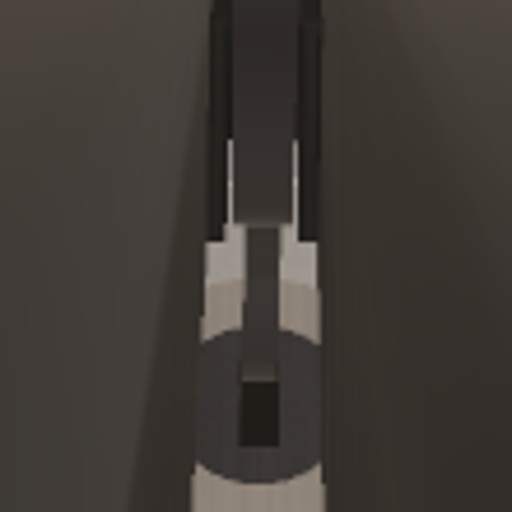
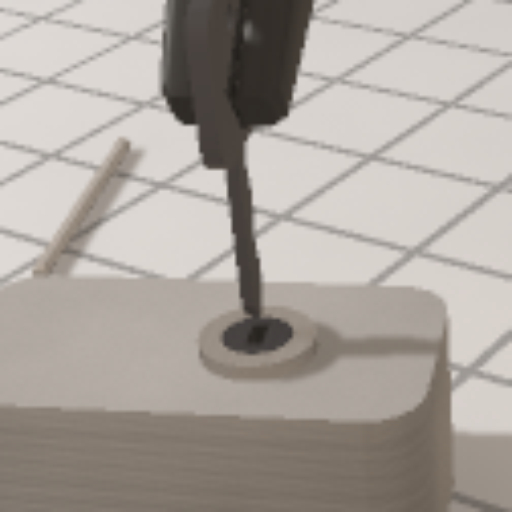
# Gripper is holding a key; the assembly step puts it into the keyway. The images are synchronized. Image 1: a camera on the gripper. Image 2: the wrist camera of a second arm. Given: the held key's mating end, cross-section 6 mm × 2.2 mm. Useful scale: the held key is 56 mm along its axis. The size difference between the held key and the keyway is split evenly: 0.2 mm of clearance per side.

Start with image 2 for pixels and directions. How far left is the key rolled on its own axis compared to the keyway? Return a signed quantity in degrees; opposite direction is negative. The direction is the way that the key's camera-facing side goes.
0.0
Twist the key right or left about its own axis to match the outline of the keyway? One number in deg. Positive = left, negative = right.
0.0
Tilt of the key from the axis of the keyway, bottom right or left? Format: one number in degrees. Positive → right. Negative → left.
0.1
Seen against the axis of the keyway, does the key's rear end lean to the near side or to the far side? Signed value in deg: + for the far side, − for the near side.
0.0
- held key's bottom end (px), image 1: (260,369)
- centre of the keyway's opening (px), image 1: (258,403)
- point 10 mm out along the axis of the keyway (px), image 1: (260,317)
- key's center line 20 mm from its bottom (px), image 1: (263,184)
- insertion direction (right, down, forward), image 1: [-0.02, 0.73, 0.68]
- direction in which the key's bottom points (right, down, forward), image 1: [-0.02, 0.73, 0.68]
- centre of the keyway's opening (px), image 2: (257,335)
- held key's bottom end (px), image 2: (254,313)
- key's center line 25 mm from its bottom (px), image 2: (238,174)
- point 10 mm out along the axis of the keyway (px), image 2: (251,282)
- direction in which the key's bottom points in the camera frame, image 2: [0.06, 0.82, 0.58]
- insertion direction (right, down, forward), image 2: [0.05, 0.82, 0.58]
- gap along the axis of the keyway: 4.0 mm
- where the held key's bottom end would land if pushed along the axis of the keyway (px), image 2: (257,335)
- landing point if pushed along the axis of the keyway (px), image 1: (259,404)
